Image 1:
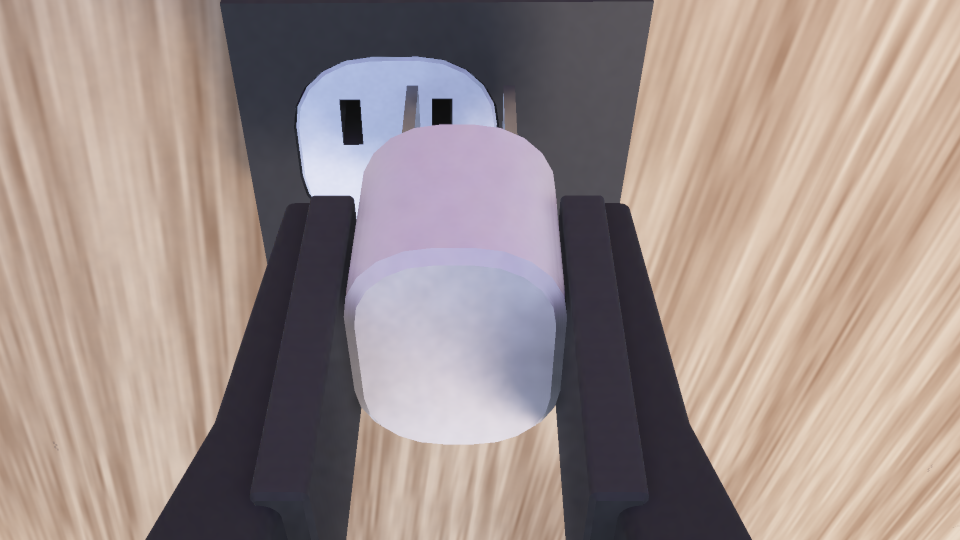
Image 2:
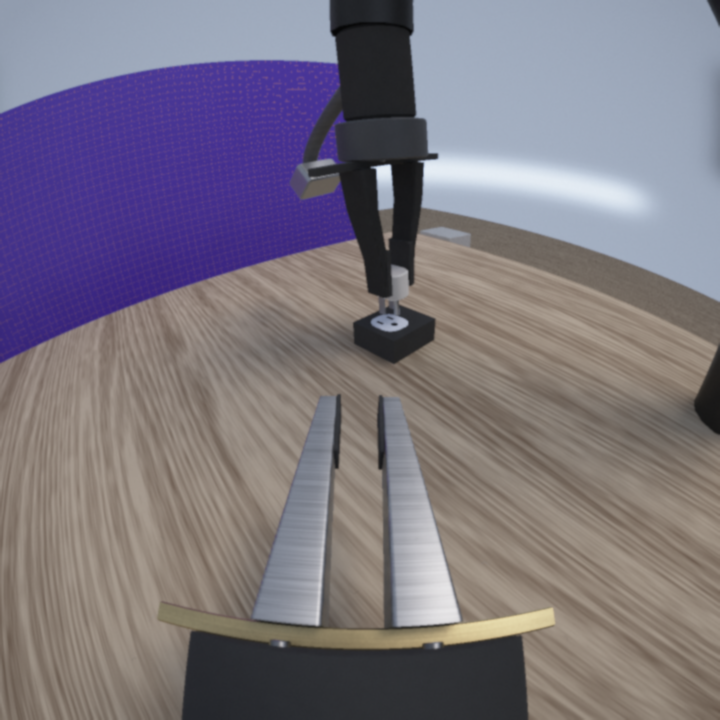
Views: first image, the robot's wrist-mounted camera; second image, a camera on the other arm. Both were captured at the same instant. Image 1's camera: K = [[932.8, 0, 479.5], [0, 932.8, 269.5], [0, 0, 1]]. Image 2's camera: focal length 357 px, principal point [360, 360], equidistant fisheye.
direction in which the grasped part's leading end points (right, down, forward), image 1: [0.00, -0.69, 0.72]
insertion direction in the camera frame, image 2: [0.04, 0.84, 0.55]
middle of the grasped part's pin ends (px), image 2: [391, 312]
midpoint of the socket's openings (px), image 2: [389, 322]
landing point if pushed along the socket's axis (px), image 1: [460, 119]
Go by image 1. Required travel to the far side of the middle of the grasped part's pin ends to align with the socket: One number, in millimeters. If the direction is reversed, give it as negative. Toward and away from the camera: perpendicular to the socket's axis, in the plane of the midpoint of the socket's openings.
5
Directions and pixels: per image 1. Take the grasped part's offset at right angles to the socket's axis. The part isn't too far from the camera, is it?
No, it isn't.
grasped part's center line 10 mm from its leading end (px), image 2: [391, 302]
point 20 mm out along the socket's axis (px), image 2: [389, 301]
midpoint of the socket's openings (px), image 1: [398, 151]
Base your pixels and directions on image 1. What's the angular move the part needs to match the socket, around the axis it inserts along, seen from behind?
2 degrees clockwise
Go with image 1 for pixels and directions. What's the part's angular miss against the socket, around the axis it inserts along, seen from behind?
2 degrees counterclockwise
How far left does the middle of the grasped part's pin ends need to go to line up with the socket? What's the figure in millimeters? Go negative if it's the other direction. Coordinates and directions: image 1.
9
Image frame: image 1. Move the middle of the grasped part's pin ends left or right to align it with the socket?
left
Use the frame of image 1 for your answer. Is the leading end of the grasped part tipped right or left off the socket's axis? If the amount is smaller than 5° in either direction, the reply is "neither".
neither
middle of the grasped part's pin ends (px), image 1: [461, 135]
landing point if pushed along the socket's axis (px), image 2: [391, 316]
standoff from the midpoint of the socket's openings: 4 mm
